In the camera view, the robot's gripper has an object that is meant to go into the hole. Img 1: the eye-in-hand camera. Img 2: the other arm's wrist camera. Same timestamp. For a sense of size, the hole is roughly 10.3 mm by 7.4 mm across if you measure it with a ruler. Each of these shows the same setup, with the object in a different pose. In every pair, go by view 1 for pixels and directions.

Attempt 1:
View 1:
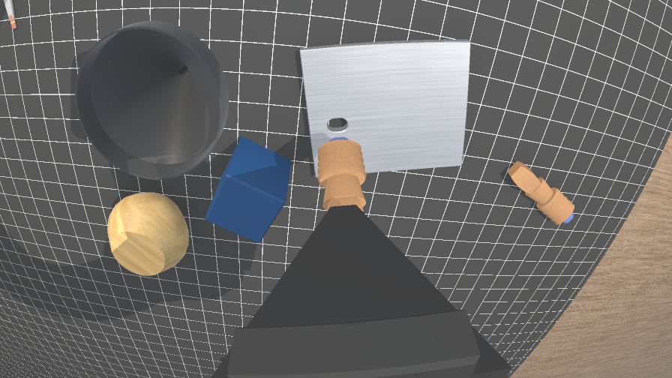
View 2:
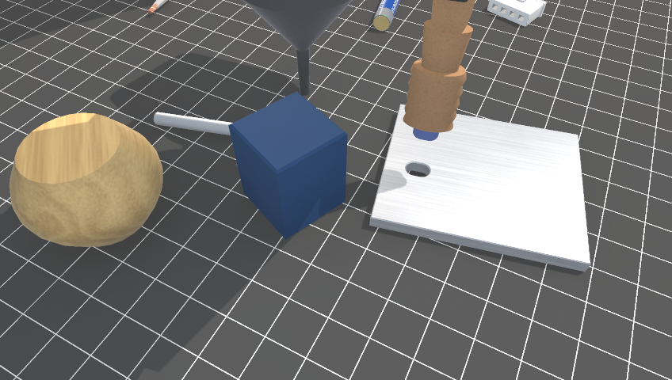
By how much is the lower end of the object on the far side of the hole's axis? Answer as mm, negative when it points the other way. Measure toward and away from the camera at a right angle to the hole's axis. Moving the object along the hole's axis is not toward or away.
0
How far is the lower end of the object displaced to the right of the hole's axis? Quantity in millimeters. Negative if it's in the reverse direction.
0
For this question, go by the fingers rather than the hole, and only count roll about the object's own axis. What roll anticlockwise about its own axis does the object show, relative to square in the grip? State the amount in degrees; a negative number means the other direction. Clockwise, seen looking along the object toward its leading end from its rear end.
0
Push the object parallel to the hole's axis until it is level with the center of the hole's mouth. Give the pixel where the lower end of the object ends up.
(337, 125)
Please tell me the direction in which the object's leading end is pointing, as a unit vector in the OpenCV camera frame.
[-0.03, -0.57, 0.82]

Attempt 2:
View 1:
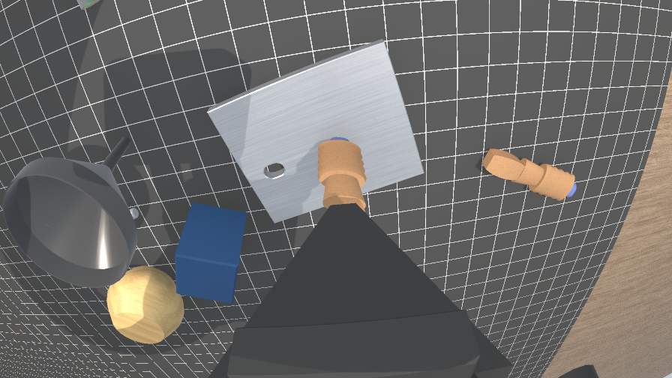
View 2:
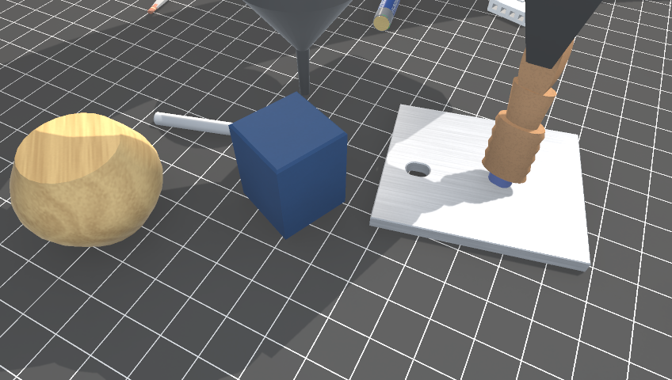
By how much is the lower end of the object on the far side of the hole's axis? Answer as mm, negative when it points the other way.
-15
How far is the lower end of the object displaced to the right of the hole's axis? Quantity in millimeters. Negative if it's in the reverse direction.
+31
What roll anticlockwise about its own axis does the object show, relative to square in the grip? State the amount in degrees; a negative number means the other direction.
-12
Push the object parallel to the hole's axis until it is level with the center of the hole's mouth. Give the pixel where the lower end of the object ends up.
(339, 143)
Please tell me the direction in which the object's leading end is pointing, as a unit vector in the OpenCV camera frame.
[-0.03, -0.57, 0.82]

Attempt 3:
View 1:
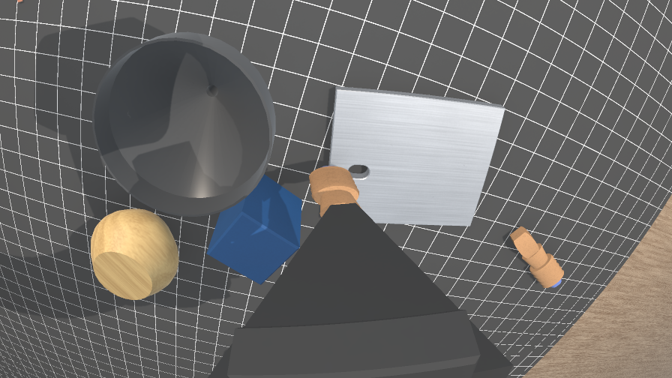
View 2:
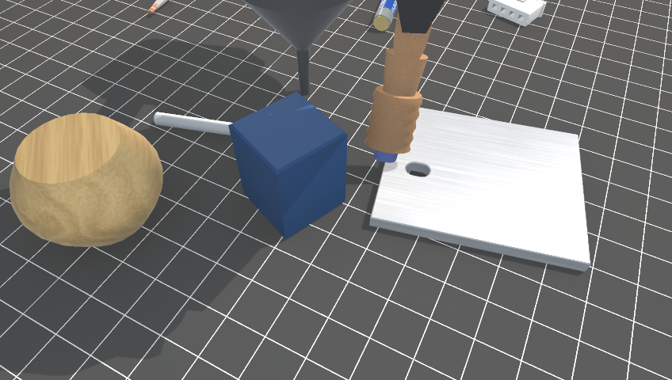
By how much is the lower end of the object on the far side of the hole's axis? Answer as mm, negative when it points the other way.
-4
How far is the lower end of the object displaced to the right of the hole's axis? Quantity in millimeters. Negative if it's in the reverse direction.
-14
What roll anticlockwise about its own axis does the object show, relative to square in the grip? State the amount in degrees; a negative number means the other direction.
-6
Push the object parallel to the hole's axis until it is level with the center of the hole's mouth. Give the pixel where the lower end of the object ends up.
(328, 169)
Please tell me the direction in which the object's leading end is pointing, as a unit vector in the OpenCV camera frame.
[-0.11, -0.36, 0.93]

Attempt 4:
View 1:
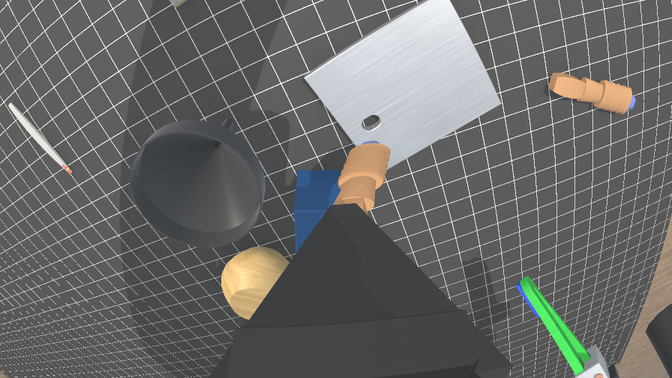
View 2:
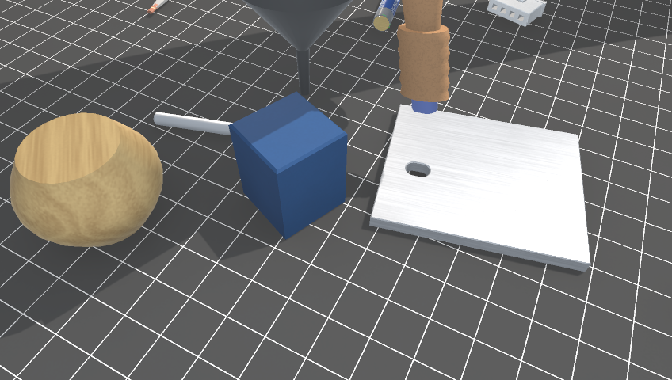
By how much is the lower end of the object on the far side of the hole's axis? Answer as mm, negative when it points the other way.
-2
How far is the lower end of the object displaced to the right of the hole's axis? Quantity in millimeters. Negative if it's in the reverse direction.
-3
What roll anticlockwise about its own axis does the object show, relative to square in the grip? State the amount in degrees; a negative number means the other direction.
+11
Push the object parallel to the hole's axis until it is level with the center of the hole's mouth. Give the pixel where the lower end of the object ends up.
(364, 121)
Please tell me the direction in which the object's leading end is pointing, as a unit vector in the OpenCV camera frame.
[0.21, -0.54, 0.81]

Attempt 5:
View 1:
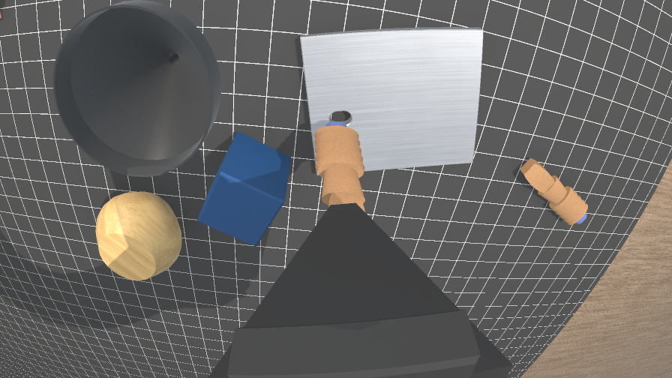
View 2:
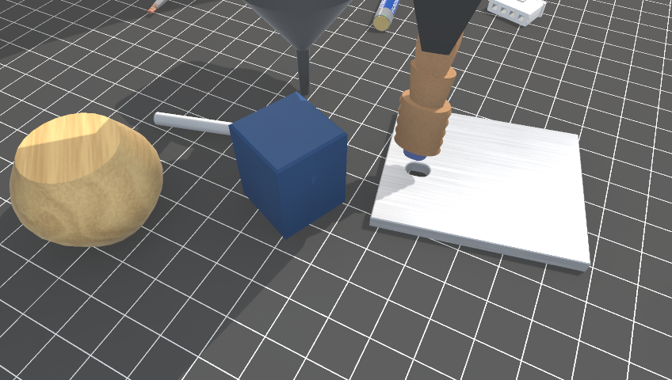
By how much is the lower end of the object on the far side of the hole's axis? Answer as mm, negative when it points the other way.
0
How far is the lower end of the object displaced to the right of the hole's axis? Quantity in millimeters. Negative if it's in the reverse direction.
-3
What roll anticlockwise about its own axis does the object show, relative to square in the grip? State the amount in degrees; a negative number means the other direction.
-10
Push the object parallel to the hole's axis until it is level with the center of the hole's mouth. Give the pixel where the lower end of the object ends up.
(335, 119)
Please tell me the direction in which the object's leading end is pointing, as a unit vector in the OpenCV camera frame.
[-0.06, -0.67, 0.74]
